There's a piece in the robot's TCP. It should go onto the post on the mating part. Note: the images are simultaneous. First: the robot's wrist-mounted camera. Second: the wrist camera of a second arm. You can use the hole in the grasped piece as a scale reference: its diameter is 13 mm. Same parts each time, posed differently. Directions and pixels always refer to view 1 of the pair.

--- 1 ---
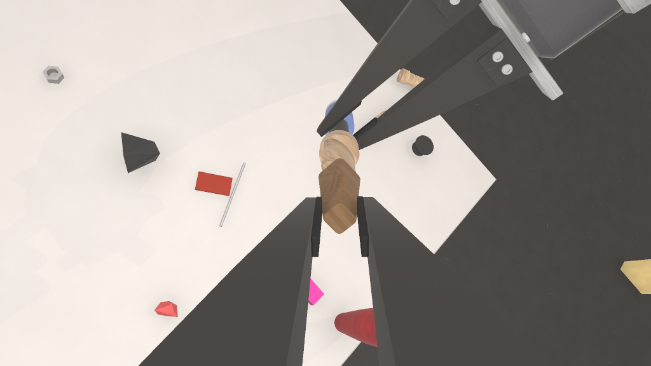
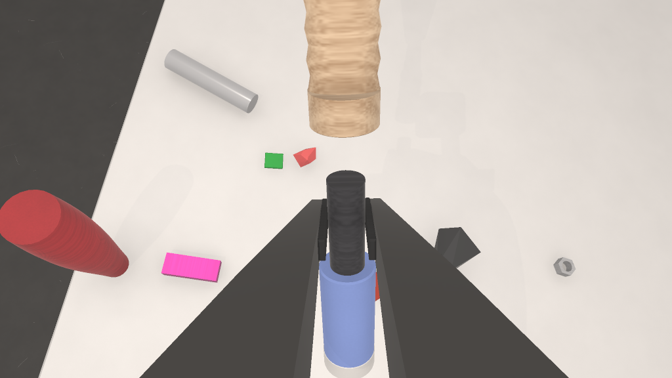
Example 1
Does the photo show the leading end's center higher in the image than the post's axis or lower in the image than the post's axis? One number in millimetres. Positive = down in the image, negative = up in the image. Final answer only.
0.0

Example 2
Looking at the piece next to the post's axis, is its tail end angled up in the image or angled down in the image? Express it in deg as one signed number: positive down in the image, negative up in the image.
0
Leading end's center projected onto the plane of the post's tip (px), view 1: (339, 140)
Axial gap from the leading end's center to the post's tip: 17.9 mm

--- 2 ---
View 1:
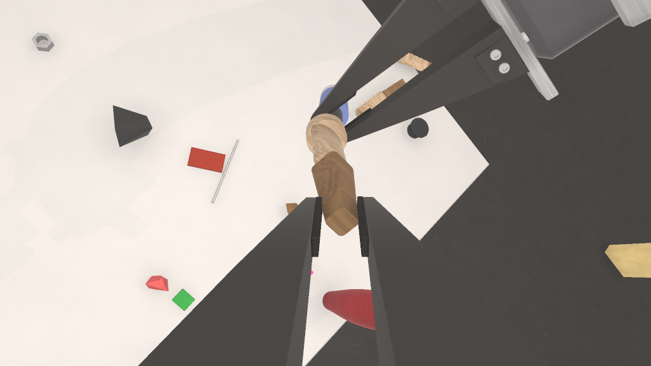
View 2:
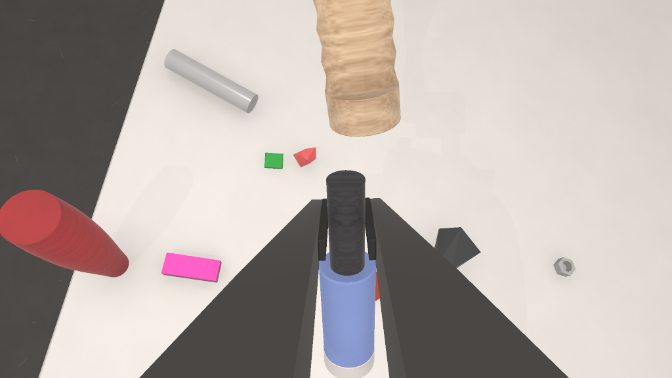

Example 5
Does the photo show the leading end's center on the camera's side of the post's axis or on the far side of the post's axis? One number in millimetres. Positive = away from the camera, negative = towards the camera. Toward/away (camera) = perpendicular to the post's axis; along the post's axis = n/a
-4.6

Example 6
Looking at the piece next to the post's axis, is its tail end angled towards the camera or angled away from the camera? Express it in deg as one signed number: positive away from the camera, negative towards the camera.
3
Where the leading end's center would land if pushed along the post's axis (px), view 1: (326, 122)
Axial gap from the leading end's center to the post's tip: 18.9 mm

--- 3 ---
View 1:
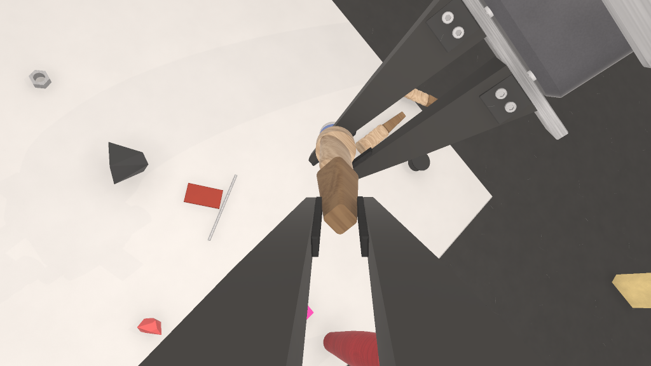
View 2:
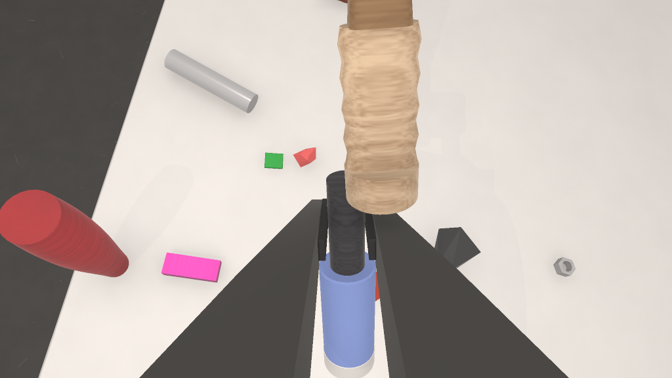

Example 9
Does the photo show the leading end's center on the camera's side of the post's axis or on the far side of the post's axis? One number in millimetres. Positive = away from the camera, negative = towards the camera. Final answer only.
-15.0

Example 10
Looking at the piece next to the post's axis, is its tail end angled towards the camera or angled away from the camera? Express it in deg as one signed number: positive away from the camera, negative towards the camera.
2
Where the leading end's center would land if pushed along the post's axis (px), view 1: (335, 144)
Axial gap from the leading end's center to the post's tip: 0.5 mm
